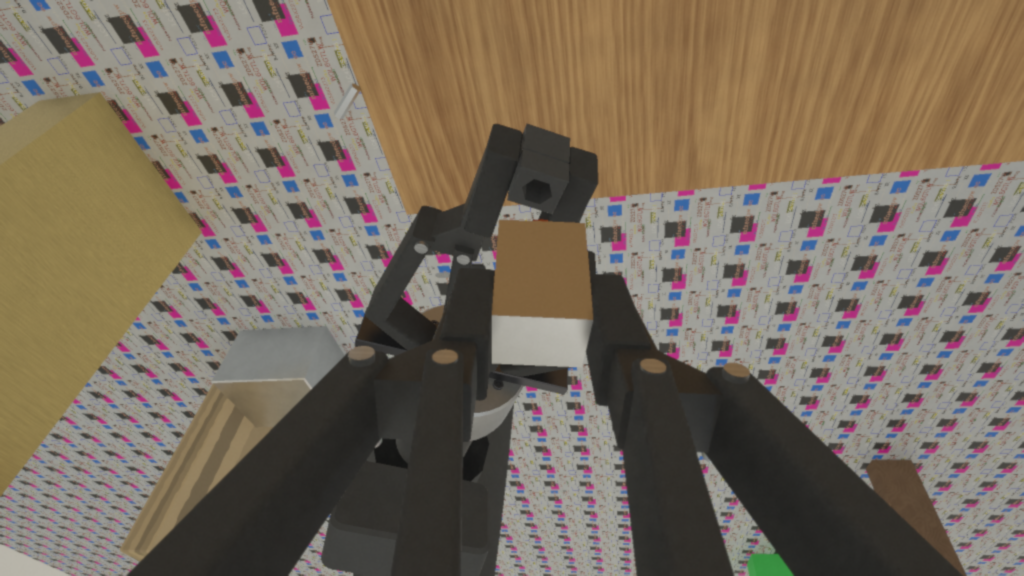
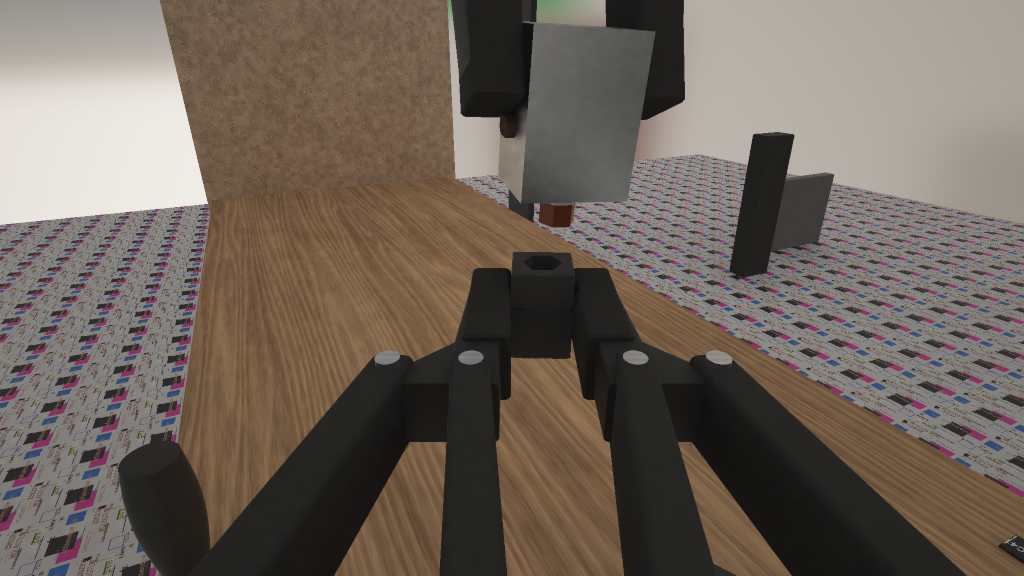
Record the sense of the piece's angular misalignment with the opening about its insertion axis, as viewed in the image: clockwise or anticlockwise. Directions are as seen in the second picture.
anticlockwise
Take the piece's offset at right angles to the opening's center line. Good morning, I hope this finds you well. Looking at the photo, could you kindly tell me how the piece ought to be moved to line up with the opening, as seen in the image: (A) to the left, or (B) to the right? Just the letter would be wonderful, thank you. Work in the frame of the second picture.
A
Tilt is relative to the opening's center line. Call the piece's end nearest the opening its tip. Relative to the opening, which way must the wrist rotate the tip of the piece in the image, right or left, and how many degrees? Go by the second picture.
Right, 3.5 degrees
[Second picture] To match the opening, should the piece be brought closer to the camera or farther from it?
Farther
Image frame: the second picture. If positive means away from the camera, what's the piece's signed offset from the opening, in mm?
-3.2 mm
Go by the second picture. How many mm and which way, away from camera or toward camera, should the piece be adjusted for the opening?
3.2 mm away from the camera.
